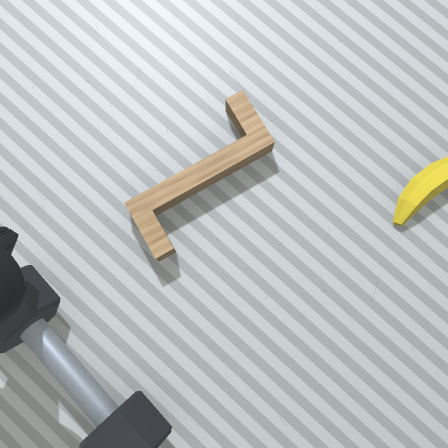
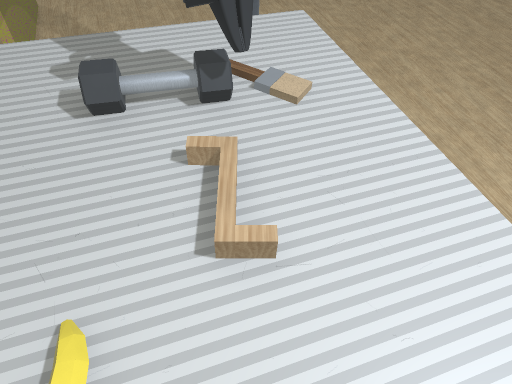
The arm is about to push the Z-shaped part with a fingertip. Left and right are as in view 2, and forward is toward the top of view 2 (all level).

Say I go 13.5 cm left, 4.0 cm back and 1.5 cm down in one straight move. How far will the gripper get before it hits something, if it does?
All the way
